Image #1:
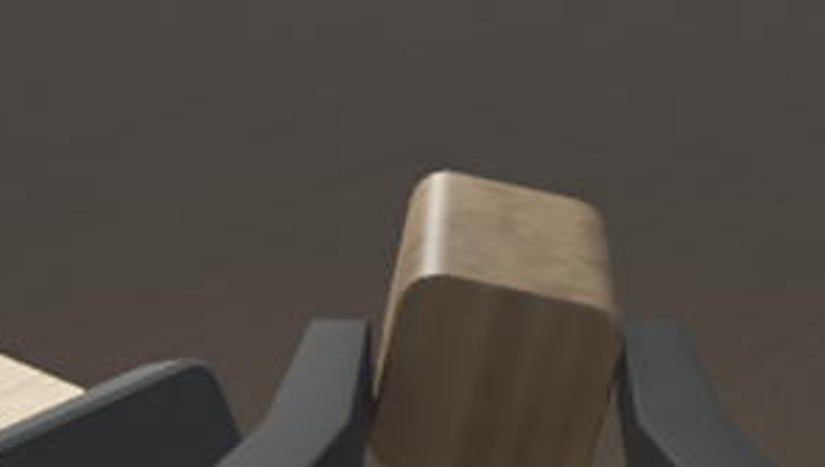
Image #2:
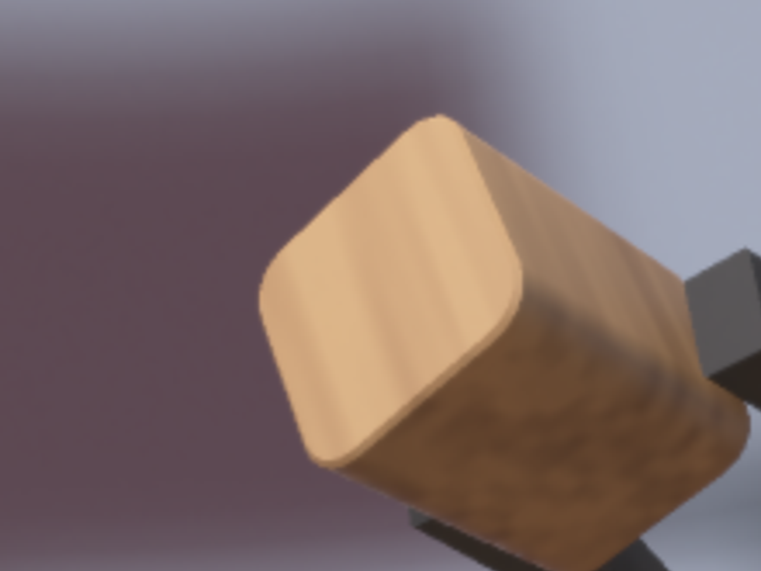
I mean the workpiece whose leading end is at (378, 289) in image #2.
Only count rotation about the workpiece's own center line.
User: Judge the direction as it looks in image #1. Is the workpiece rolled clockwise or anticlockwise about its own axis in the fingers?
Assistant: Clockwise
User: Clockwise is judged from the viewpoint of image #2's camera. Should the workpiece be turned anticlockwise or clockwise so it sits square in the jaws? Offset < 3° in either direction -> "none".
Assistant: Clockwise
